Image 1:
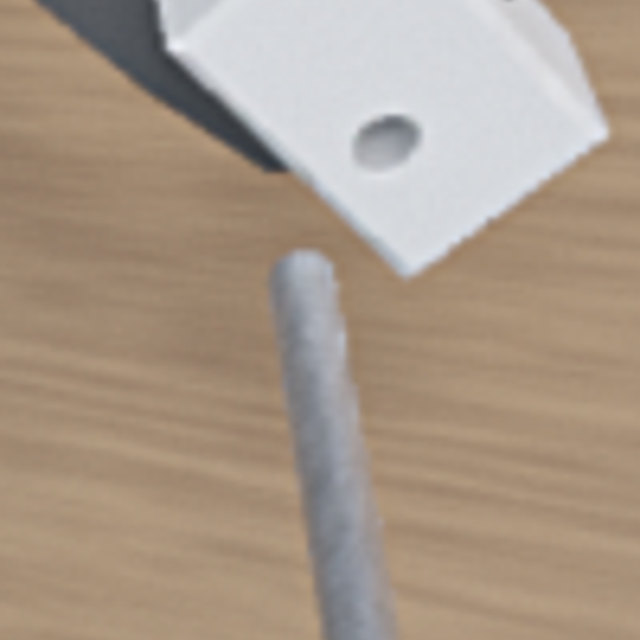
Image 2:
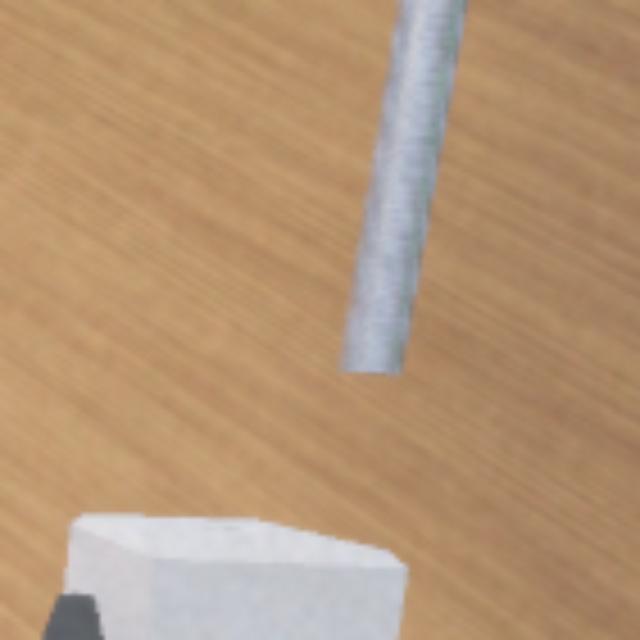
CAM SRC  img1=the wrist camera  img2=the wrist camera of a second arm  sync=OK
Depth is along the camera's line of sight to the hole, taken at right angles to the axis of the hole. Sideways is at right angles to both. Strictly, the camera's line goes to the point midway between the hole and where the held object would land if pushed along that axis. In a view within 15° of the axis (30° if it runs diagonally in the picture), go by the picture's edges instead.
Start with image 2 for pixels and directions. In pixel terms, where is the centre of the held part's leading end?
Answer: x=369, y=372
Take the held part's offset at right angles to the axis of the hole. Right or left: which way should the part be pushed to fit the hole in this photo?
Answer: It should be pushed to the left.
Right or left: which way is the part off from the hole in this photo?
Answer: It's off to the right.
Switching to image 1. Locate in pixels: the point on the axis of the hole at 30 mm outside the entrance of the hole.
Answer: x=450, y=361
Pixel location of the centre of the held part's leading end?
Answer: x=299, y=278
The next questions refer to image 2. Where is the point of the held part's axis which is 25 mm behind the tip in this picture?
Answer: x=420, y=75
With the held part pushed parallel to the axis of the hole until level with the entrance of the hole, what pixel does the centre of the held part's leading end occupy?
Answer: x=347, y=536
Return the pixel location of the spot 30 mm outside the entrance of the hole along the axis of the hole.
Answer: x=278, y=201
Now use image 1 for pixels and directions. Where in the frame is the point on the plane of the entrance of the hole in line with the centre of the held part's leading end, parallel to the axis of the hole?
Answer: x=275, y=178
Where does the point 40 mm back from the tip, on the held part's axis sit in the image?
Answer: x=356, y=609
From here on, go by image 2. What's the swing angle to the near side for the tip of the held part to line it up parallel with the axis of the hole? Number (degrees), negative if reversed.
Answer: 1.2
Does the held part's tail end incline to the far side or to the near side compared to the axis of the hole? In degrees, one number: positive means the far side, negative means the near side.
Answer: -1.2
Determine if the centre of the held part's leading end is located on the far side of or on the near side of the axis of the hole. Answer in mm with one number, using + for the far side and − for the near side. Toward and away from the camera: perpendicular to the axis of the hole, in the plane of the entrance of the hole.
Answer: -1.6
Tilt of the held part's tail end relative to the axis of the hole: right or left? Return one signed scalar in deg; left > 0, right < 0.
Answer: -2.0
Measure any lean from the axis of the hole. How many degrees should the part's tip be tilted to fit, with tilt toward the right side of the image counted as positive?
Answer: 2.0°
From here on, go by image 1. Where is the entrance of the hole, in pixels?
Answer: x=385, y=146
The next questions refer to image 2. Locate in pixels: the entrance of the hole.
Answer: x=239, y=528
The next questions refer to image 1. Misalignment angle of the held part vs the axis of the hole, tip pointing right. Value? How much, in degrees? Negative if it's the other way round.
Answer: 2.1
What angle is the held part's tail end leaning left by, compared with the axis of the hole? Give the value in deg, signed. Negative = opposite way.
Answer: 2.1
